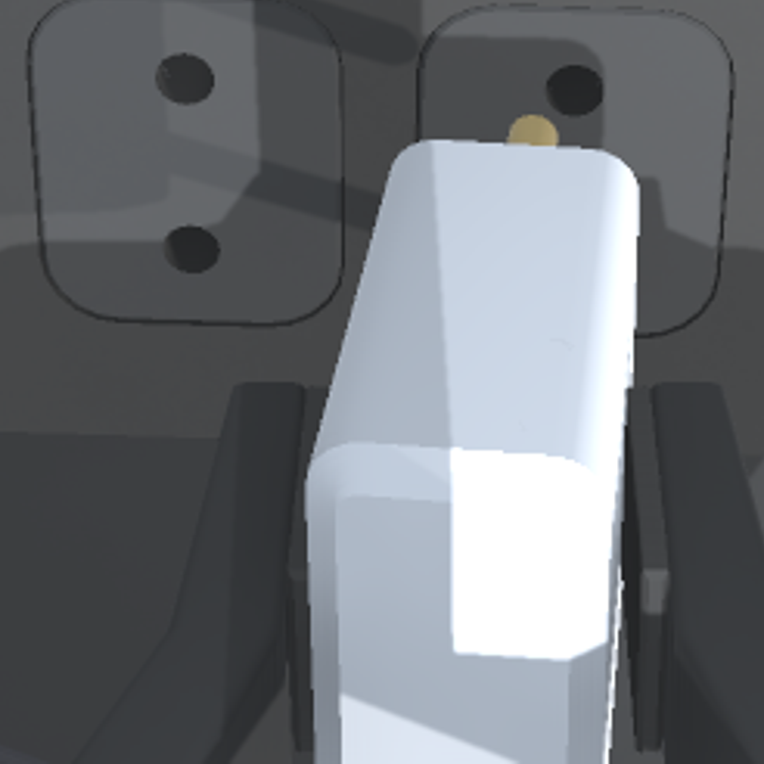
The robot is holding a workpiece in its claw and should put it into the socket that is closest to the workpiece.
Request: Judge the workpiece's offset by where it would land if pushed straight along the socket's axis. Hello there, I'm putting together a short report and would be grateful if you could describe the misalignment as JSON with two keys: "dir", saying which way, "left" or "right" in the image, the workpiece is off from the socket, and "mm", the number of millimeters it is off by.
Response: {"dir": "left", "mm": 4}
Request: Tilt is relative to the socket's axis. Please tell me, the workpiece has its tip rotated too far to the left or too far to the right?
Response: Too far to the right.
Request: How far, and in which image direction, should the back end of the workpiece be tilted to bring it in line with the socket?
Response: 5° to the right
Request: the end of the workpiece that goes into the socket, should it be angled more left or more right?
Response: left
